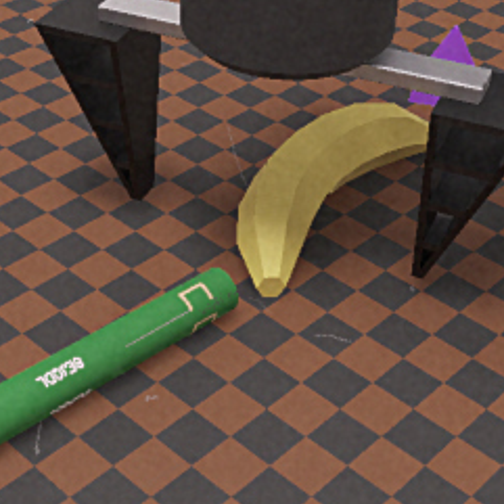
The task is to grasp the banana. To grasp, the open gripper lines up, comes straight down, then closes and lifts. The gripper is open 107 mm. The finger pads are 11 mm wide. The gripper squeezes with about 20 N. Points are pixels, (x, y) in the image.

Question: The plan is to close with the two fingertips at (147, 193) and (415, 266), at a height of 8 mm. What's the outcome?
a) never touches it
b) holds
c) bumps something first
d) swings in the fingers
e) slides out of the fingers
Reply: b
